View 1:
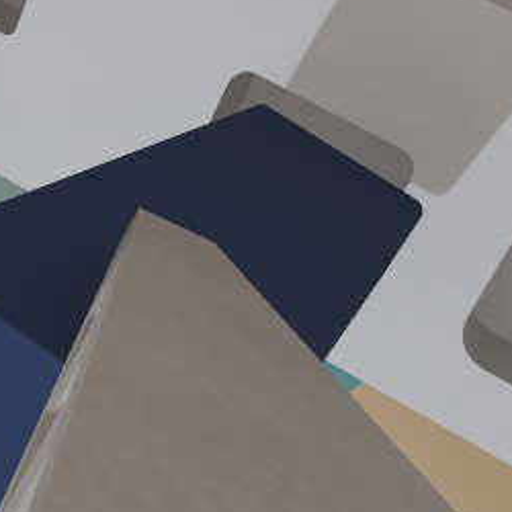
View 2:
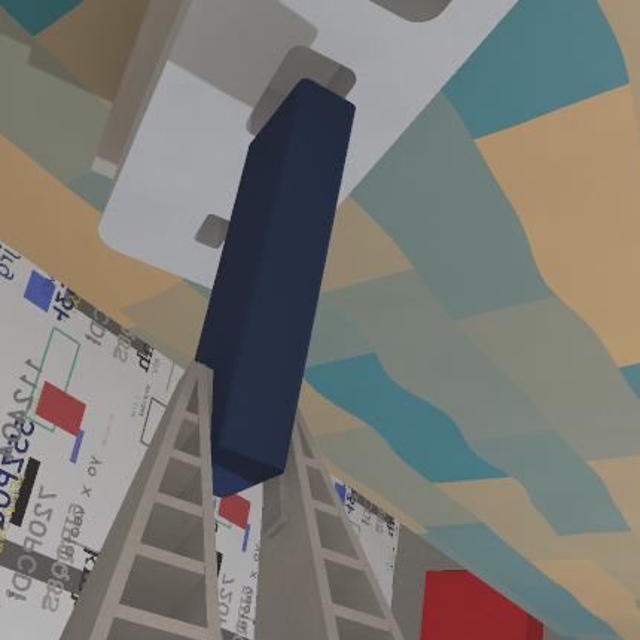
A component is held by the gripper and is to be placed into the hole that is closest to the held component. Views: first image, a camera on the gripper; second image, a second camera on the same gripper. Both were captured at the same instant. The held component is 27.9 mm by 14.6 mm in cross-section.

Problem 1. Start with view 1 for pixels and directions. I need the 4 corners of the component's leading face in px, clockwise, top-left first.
(257, 98), (428, 206), (372, 291), (208, 184)
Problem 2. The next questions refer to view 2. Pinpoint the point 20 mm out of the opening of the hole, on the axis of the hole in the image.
(285, 165)
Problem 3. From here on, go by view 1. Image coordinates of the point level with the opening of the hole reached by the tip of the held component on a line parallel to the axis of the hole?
(330, 177)
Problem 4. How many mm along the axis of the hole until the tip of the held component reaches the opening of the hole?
12.5 mm
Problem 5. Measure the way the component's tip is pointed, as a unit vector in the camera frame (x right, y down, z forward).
[0.36, -0.18, 0.92]
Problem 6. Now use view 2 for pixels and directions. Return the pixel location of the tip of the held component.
(299, 128)
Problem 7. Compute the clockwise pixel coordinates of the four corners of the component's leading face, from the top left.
(303, 74), (359, 106), (296, 173), (246, 147)
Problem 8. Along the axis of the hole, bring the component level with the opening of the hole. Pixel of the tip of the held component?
(307, 89)
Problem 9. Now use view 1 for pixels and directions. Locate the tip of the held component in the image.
(314, 194)
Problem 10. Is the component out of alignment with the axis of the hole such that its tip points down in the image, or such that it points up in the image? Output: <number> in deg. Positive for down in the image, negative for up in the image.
1
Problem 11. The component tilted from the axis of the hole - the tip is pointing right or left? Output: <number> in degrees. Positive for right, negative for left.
2
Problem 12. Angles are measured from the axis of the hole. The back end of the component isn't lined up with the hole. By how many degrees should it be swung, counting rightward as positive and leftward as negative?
+2°
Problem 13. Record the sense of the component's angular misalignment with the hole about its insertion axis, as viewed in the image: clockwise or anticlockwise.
clockwise
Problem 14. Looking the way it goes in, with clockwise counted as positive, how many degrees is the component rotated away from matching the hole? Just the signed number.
+4
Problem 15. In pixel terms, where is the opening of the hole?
(301, 162)
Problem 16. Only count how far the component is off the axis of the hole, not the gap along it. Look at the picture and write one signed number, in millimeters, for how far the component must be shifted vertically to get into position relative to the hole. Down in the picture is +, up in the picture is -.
-2.1 mm
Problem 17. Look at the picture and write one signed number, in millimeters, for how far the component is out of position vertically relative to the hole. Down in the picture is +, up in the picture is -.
+2.1 mm
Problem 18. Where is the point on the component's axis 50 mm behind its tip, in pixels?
(197, 287)
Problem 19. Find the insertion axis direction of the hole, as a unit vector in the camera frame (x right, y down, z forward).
[0.32, -0.20, 0.92]
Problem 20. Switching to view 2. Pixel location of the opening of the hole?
(298, 103)
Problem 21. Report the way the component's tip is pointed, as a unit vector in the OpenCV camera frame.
[0.21, -0.91, 0.36]
